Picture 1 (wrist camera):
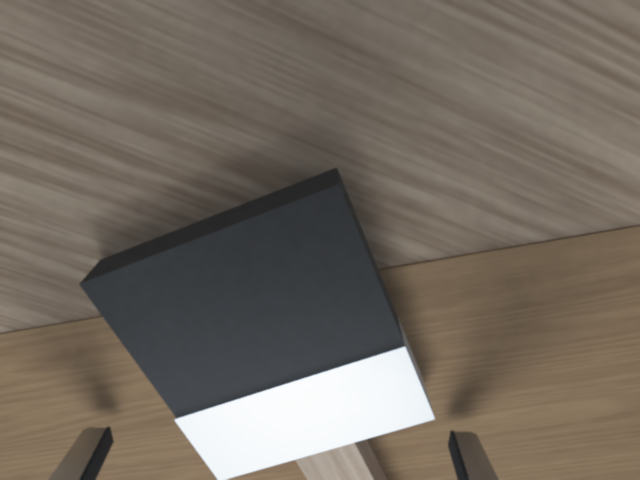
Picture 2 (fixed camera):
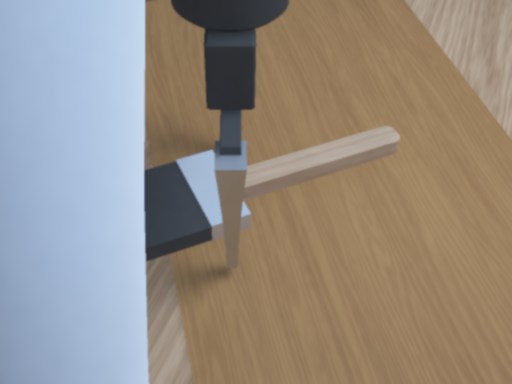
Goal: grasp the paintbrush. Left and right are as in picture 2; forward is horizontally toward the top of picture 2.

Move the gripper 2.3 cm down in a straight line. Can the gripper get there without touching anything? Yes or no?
No
